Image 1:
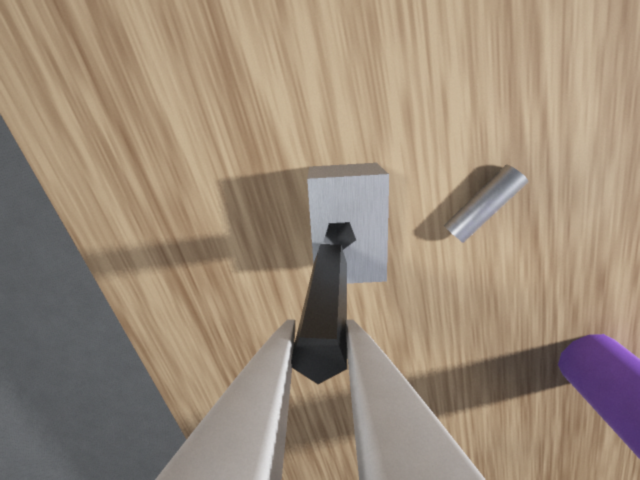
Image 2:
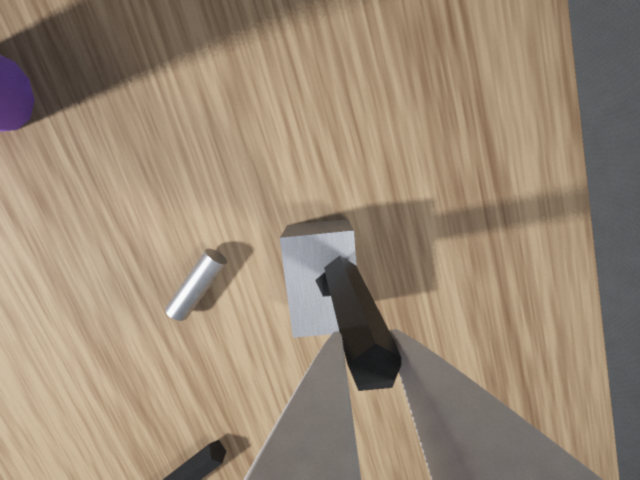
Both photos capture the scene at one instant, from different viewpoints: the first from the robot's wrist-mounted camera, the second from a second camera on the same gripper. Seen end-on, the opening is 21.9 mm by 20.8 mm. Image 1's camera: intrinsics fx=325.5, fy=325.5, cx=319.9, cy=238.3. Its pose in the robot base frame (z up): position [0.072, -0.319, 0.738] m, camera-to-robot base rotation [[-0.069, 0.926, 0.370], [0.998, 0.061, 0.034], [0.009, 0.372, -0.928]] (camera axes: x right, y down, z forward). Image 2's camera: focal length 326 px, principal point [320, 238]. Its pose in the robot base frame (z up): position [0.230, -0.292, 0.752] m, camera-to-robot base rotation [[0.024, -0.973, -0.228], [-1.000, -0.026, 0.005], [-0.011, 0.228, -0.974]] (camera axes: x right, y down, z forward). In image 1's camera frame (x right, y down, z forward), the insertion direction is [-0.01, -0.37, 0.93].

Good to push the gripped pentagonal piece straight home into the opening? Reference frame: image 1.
Not yet. Tilt the gripped pentagonal piece's tail end 4.4 deg right and 3.7 deg farther from the camera, pivoting on its leading end. Turn it 3.2 deg counterclockwise, as seen from its tail end. Move the gripped pentagonal piece 7.7 mm right and 10.6 mm closer to the camera. Then push it straight in.

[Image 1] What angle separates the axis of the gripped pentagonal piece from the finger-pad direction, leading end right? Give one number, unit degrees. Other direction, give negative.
4.3
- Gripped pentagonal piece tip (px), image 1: [330, 257]
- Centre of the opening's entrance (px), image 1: [339, 236]
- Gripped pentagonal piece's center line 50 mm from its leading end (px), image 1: [325, 295]
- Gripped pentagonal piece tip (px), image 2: [340, 271]
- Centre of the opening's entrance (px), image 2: [331, 283]
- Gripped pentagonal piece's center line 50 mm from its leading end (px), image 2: [353, 307]
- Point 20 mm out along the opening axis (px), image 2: [331, 294]
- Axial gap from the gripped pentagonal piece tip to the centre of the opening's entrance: 8.3 mm
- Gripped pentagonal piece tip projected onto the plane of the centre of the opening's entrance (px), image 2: [339, 267]
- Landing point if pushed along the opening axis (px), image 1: [330, 252]

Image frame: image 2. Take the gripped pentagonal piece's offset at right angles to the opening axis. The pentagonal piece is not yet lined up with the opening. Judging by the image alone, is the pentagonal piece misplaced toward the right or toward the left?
Toward the right

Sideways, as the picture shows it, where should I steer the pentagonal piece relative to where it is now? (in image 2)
Further left
